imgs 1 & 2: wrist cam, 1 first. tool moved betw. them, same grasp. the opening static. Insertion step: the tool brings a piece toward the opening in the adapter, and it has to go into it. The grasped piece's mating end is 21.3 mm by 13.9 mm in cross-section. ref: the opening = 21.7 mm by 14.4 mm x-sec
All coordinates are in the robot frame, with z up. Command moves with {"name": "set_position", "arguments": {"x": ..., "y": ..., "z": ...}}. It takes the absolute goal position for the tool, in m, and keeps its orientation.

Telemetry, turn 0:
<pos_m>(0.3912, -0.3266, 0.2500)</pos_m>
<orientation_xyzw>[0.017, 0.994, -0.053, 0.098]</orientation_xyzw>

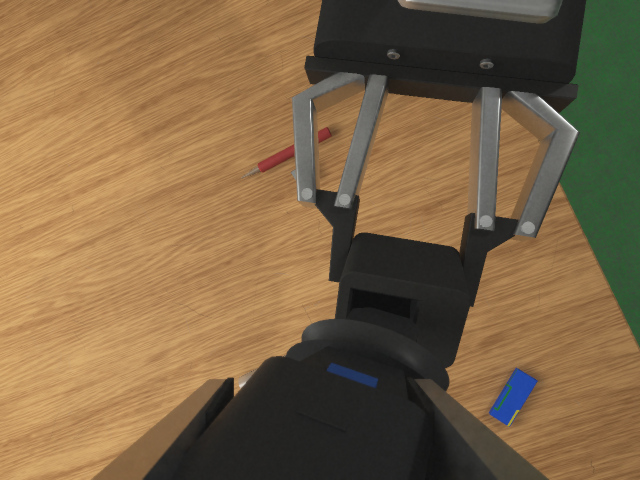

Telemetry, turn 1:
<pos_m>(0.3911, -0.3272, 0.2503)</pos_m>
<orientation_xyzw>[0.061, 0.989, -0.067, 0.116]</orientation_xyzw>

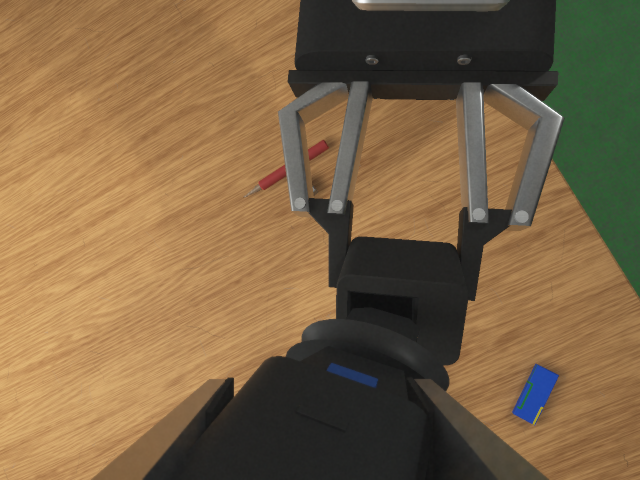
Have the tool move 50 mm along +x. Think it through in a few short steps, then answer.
Now at (0.3911, -0.3272, 0.2503)
Move by (0.0500, 0.0000, 0.0000)
x: 0.3911 + 0.0500 = 0.4411
y: -0.3272 + 0.0000 = -0.3272
z: 0.2503 + 0.0000 = 0.2503
Answer: {"name": "set_position", "arguments": {"x": 0.4411, "y": -0.3272, "z": 0.2503}}
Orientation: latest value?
[0.061, 0.989, -0.067, 0.116]
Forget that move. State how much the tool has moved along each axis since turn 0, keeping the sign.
(-0.0001, -0.0006, 0.0003)
